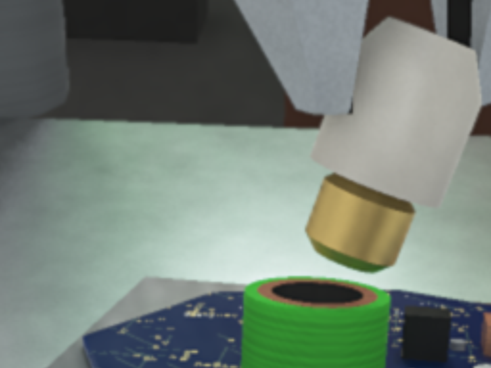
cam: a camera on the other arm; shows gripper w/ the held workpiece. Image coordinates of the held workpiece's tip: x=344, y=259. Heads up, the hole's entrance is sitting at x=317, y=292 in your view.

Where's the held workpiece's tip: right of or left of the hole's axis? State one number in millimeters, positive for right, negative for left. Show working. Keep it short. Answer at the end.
Tip at x=344, y=259, hole at x=317, y=292
Gap along the axis ≈ 8.5 mm
Pushed straight in, it lands at x=341, y=309
Its miss has a component of 25.0 px right
Scale that way ≈ 5.78 px/mm
Offset = 25.0 / 5.78 = 4.3 mm
Answer: 4.3

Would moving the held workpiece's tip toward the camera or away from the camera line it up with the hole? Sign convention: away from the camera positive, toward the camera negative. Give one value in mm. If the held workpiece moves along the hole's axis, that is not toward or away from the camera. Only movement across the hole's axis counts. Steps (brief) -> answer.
Tip at x=344, y=259, hole at x=317, y=292
Gap along the axis ≈ 8.5 mm
Pushed straight in, it lands at x=341, y=309
Its miss has a component of 15.0 px toward the camera
Scale that way ≈ 1.39 px/mm
Offset = 15.0 / 1.39 = 10.8 mm
Answer: 10.8

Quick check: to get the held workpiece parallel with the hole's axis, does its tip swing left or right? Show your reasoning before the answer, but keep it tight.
Tip at x=344, y=259
30 mm back along its center line: x=411, y=86
If it were straight, that would be at x=357, y=74
The difference has a component of 55.0 px right
At about 6.3 px/mm, that's 55.0 / 6.3 = 8.7 mm
Its back end leans asin(8.7 / 30) = 17° that way, so its tip points left
Answer: right
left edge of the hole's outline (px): x=271, y=289
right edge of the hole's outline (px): x=363, y=295
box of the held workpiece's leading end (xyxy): [313, 246, 376, 273]
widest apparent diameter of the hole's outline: 92 px
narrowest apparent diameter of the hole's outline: 22 px
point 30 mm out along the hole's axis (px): x=328, y=121
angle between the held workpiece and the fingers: 21 degrees
